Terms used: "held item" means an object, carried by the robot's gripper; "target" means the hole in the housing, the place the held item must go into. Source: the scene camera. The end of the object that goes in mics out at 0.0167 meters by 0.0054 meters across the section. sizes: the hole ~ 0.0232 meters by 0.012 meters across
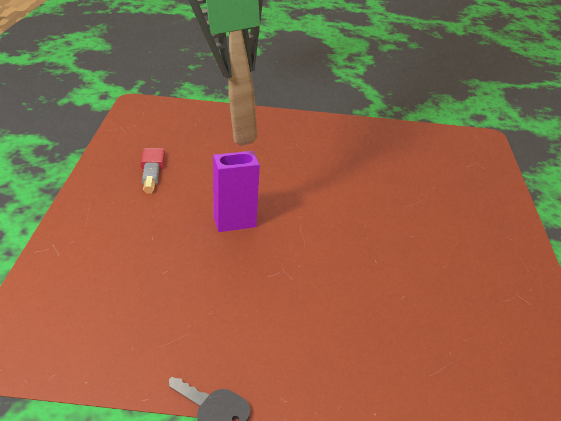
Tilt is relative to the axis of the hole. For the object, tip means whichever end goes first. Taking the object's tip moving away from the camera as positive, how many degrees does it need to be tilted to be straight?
-3.7°
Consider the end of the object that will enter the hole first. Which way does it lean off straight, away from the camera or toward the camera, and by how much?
Away from the camera, 3.7°
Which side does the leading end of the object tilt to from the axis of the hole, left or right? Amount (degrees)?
Right, 6.1 degrees
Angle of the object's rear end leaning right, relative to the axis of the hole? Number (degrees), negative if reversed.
-6.1
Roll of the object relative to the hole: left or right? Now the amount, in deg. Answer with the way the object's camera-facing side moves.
Right, 2.7 degrees
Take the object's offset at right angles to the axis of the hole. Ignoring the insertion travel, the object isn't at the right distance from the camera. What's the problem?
It's too far from the camera.
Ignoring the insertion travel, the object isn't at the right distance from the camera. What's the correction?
Bring it closer to the camera.
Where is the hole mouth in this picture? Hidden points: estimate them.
(236, 159)
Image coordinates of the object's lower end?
(246, 143)
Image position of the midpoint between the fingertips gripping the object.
(239, 73)
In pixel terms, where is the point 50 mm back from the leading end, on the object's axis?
(239, 79)
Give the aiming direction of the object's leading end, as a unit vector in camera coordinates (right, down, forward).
[0.04, 0.73, 0.68]
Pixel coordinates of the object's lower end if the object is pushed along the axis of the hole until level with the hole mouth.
(245, 158)
